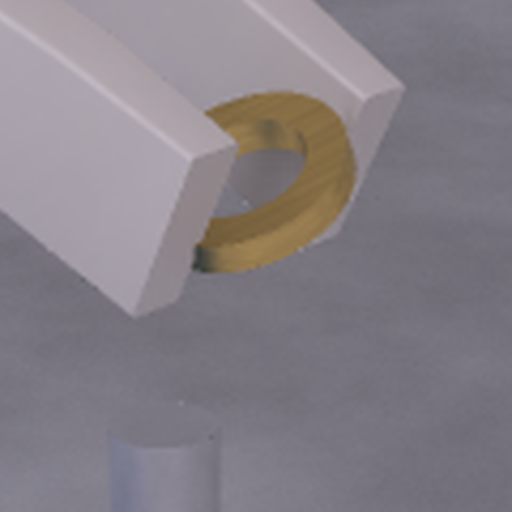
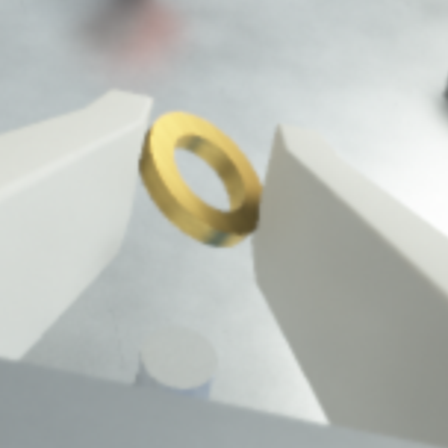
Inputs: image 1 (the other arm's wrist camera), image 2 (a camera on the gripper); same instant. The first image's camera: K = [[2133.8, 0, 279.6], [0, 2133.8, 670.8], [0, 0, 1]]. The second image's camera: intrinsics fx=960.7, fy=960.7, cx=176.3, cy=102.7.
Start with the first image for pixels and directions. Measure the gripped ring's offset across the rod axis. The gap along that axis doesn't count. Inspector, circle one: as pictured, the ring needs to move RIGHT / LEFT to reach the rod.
Left

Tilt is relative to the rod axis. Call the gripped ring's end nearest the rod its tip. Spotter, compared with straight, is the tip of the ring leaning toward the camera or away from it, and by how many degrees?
Away from the camera, 22°

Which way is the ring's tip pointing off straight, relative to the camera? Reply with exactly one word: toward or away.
away

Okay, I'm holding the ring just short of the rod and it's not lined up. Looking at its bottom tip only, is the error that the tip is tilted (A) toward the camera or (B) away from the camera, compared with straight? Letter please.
B

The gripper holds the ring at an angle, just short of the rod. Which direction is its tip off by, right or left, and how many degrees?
Right, 19 degrees

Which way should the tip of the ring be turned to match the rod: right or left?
Left

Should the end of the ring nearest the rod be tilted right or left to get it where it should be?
left

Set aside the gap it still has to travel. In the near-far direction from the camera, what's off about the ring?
It's too near the camera.

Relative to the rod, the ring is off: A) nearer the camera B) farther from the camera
A
